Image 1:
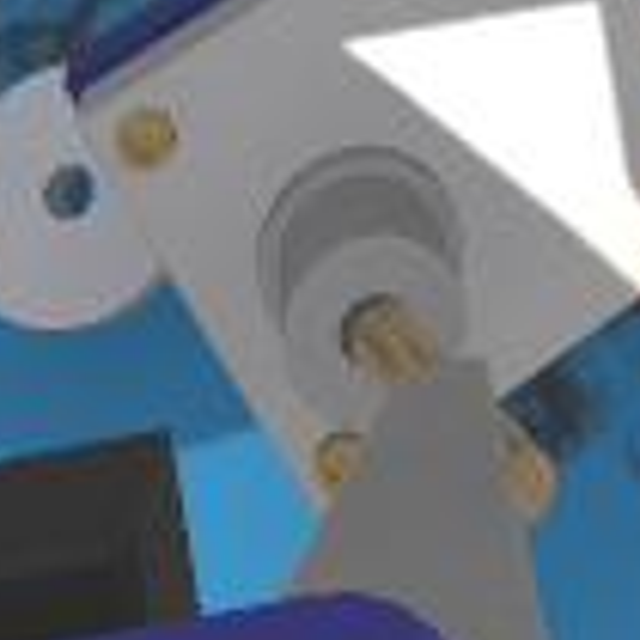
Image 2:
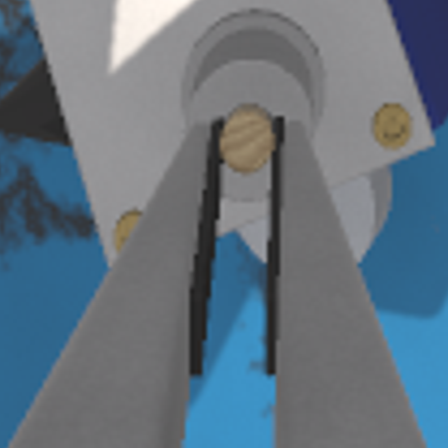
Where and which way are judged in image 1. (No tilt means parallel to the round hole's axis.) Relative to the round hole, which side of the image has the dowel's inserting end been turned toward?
Left
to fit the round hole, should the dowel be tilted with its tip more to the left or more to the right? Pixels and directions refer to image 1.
right
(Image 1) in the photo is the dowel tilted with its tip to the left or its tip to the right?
left
